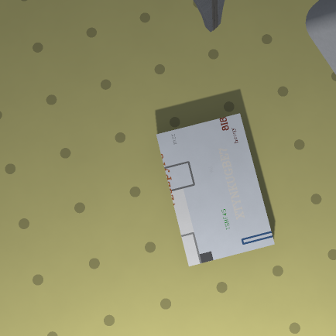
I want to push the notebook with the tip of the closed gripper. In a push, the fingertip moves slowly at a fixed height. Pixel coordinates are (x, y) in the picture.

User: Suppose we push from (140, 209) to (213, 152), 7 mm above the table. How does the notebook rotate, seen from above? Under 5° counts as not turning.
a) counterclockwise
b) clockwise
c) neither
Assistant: b
